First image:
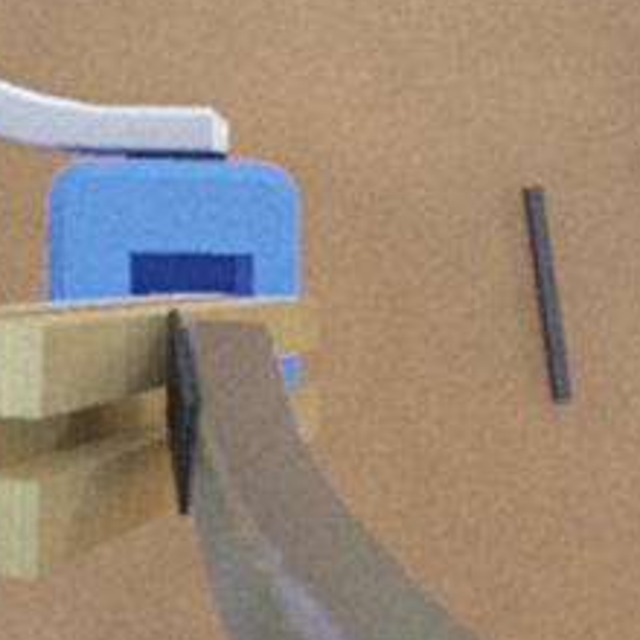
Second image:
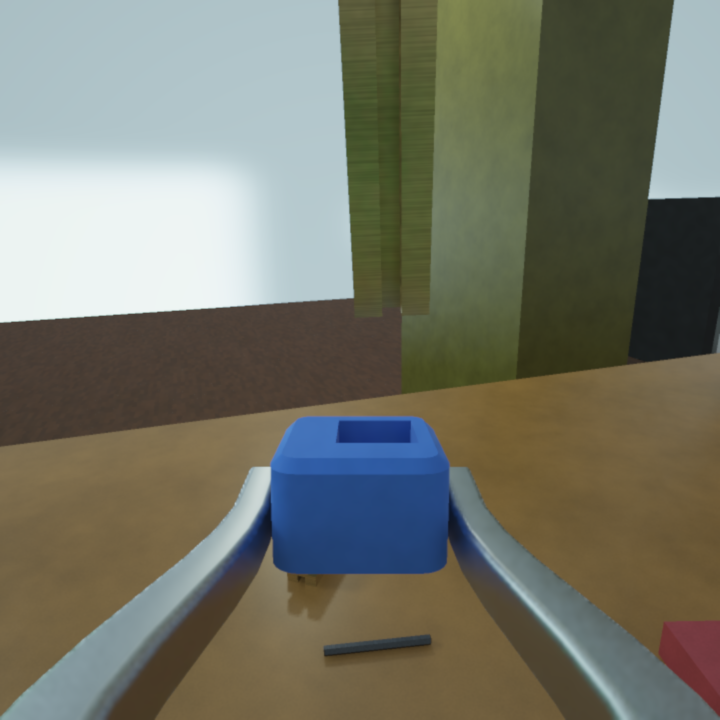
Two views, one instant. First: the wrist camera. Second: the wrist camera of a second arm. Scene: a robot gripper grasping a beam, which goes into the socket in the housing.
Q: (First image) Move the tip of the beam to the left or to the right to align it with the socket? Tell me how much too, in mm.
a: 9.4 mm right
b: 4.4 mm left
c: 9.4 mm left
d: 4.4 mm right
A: b
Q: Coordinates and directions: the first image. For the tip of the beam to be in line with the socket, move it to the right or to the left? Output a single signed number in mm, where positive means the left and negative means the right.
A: 4.4
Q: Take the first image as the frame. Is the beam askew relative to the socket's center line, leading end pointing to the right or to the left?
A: right
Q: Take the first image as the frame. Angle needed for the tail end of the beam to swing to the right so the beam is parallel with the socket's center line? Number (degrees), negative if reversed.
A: 21
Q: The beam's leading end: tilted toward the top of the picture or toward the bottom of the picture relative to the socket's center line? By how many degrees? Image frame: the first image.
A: down, 3 deg
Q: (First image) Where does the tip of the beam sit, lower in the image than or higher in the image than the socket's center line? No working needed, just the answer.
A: lower
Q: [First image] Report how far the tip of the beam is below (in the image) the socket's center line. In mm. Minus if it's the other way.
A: 3.0
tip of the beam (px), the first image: (253, 362)
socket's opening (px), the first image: (191, 314)
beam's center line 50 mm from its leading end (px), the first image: (109, 397)
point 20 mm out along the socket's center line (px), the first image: (207, 329)
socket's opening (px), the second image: (376, 431)
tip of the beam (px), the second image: (389, 301)
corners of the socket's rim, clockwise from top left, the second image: (338, 420), (410, 420), (418, 443), (335, 443)
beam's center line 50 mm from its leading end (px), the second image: (385, 22)
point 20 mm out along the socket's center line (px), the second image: (376, 337)
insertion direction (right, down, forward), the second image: [0.00, 0.99, 0.15]
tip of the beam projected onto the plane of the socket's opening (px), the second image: (388, 425)
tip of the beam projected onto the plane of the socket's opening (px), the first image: (224, 338)
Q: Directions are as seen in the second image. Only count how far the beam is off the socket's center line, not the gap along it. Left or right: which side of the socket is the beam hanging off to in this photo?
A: right
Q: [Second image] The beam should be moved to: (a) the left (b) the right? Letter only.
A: a
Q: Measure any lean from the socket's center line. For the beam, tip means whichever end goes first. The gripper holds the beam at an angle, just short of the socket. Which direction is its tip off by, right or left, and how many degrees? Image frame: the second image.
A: Right, 2 degrees
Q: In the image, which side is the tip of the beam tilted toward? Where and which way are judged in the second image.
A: Right
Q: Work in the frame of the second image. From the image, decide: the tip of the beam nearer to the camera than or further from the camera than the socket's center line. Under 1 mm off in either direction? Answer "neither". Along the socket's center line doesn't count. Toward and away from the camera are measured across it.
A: further
